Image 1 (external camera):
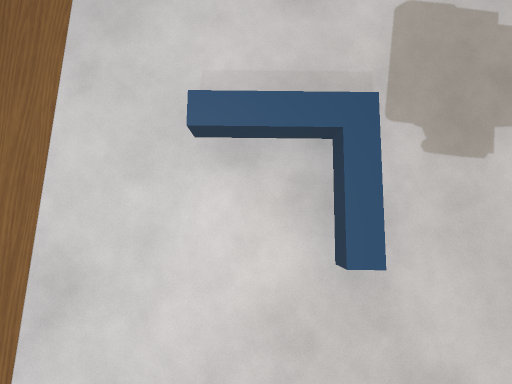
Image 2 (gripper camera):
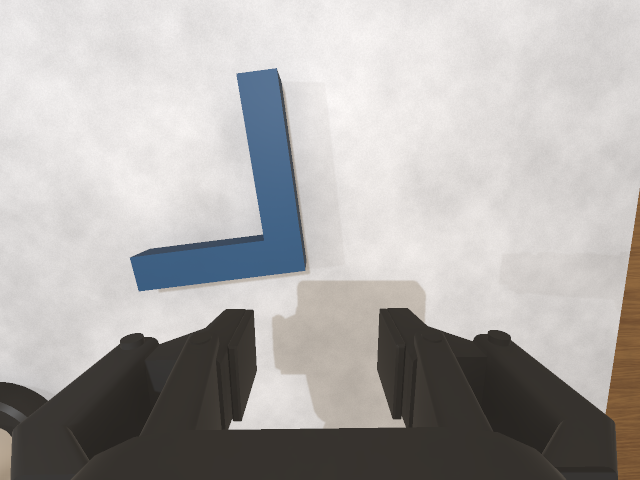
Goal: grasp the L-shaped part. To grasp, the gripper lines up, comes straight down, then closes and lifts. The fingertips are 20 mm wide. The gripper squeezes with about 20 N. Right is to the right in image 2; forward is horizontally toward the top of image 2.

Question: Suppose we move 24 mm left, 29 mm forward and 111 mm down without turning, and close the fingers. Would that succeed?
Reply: Yes.

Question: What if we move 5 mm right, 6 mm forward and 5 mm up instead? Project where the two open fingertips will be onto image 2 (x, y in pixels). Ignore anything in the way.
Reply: [269, 332] and [400, 331]

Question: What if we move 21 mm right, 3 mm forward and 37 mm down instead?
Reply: [322, 287] and [409, 286]

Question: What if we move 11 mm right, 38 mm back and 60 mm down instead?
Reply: [303, 345] and [373, 344]
